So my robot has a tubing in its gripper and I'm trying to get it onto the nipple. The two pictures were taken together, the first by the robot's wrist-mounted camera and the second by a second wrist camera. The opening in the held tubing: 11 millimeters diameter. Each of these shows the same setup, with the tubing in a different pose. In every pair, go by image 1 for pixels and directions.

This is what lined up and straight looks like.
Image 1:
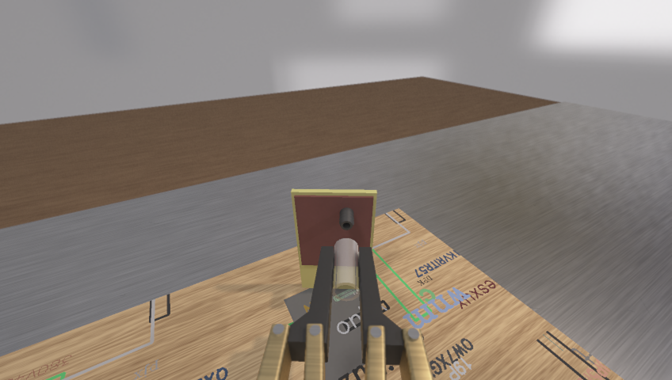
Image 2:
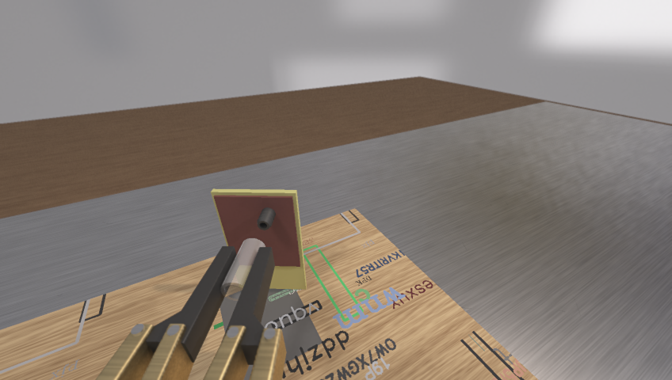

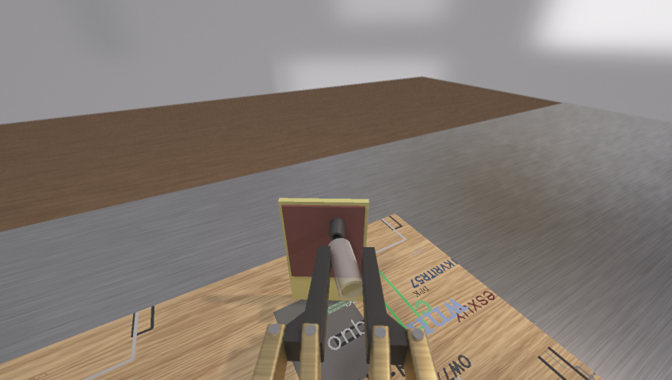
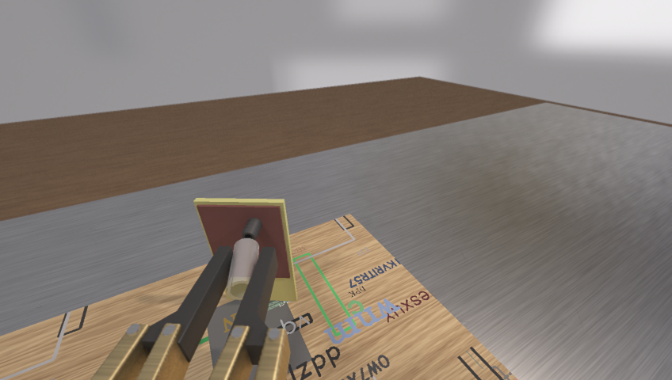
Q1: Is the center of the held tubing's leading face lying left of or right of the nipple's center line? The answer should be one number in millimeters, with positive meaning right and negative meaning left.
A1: +1.7
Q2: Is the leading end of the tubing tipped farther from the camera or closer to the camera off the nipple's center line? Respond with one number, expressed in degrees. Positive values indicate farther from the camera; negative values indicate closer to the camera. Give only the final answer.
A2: +1
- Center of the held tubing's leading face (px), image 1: (338, 247)
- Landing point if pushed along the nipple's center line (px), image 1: (339, 237)
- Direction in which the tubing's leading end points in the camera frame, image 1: [-0.20, -0.50, 0.84]
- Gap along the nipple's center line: 8.8 mm

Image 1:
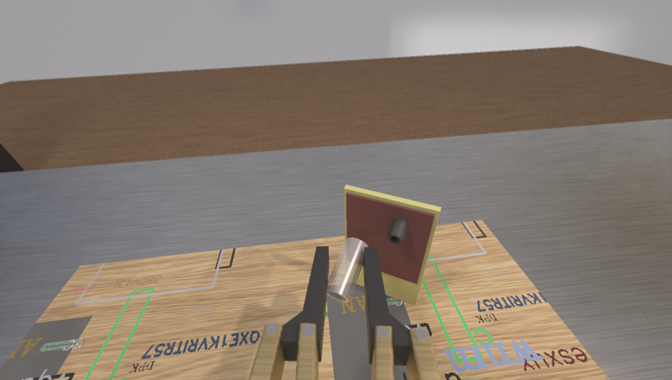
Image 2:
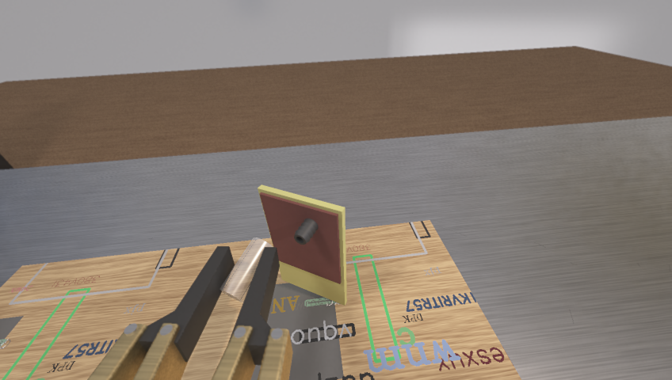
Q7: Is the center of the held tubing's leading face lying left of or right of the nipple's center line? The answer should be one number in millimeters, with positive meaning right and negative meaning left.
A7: -19.4
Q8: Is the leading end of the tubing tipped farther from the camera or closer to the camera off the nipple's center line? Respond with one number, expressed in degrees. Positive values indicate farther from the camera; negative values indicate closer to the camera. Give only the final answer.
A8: -14
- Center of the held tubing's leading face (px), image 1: (357, 243)
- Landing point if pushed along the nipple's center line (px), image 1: (362, 233)
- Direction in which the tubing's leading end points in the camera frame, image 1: [0.39, -0.74, 0.55]
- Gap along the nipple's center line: 9.7 mm
